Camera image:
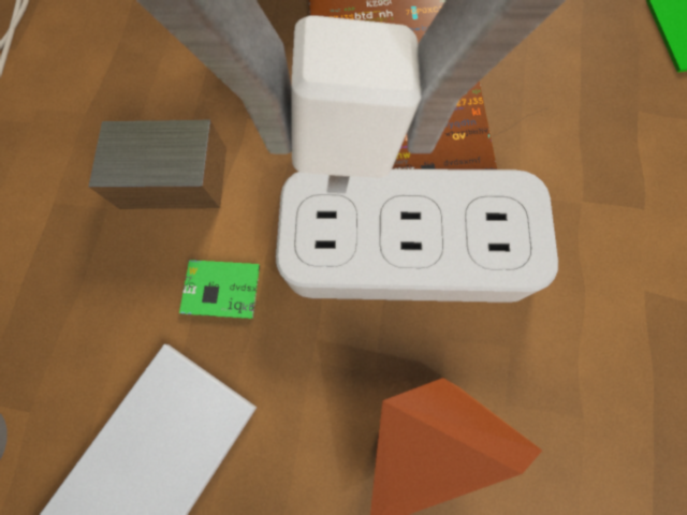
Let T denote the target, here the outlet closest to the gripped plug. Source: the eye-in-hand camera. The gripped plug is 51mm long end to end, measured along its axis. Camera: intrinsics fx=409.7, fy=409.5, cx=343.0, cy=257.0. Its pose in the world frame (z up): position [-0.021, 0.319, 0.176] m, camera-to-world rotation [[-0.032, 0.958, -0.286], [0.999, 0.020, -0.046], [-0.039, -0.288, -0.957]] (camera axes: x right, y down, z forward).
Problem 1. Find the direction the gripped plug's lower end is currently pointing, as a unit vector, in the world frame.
[0.06, -0.15, -0.99]
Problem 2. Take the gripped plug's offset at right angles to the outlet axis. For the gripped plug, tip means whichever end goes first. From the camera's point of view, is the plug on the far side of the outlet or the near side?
The far side
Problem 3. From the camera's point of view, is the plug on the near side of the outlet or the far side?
The far side.
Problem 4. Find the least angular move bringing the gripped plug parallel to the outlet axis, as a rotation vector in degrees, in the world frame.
[9, 3, 0]
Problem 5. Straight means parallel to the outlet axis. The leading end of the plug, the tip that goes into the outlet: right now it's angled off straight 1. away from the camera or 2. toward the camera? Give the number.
2
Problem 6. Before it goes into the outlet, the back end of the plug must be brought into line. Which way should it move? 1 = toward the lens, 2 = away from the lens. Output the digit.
1
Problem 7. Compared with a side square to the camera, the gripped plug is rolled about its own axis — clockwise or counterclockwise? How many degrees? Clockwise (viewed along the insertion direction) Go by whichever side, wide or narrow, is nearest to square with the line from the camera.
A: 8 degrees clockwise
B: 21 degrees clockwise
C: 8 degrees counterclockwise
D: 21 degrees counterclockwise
C
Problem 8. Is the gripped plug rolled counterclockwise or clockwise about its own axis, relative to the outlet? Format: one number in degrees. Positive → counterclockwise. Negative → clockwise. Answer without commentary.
1
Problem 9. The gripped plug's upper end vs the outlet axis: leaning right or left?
Right
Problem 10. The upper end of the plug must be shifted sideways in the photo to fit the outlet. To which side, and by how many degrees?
Left, 9°
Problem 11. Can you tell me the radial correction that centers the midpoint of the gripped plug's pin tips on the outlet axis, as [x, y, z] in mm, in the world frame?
[7.9, -5.5, 0.0]
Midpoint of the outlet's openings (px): (326, 229)
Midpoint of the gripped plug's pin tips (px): (336, 174)
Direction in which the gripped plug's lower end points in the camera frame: [-0.11, 0.34, 0.93]
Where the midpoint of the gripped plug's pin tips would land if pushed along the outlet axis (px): (340, 211)
